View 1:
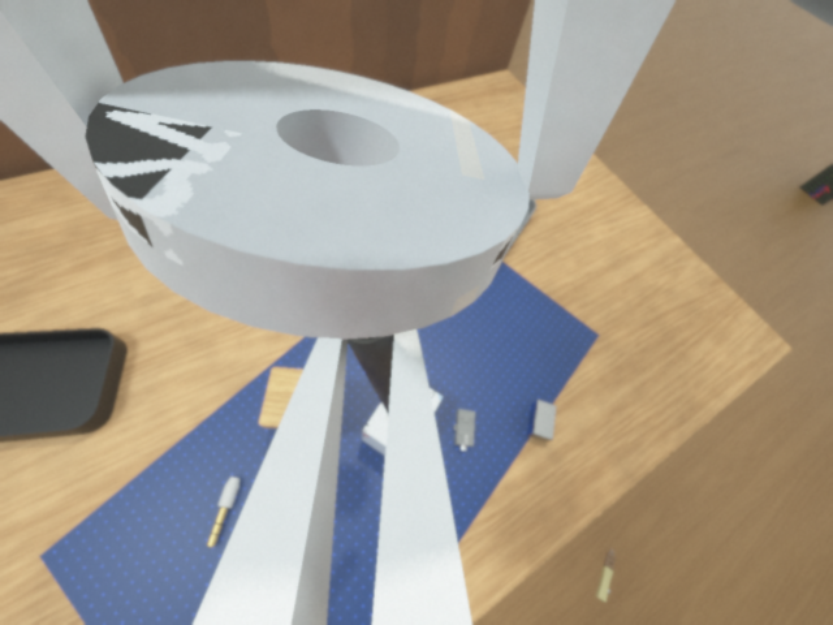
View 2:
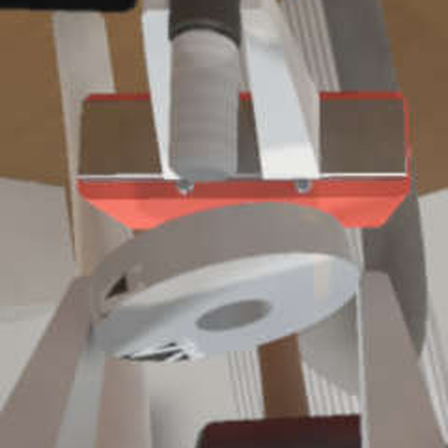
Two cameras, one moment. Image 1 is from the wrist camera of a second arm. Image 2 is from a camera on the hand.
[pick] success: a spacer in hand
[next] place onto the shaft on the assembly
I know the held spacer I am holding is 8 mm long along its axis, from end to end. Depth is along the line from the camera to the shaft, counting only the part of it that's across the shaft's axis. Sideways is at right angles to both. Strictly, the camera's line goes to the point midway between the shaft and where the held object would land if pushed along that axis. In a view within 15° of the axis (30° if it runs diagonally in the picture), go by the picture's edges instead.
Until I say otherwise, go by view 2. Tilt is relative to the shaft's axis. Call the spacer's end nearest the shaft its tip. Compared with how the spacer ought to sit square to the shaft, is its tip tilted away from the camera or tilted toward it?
Away from the camera
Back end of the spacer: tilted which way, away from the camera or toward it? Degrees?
Toward the camera, 18°
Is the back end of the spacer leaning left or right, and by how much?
Right, 12°
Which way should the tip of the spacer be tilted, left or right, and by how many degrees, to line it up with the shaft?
Right, 12 degrees
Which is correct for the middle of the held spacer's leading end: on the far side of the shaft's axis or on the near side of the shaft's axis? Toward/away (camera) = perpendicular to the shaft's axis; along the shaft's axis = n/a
Far side
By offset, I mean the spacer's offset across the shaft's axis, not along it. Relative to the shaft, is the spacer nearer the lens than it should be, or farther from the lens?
Farther
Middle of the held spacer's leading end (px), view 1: (335, 202)
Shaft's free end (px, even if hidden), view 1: (342, 254)
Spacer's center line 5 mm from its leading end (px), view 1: (338, 162)
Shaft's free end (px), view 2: (202, 174)
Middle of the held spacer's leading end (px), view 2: (224, 271)
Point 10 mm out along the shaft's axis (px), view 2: (201, 236)
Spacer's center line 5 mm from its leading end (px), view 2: (231, 299)
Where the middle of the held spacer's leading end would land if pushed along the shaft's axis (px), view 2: (225, 180)
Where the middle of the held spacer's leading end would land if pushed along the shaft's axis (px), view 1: (359, 272)
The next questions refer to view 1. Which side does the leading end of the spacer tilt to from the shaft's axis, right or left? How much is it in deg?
Left, 20°
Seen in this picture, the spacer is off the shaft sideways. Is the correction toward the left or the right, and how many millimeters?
Toward the left, 1.6 mm
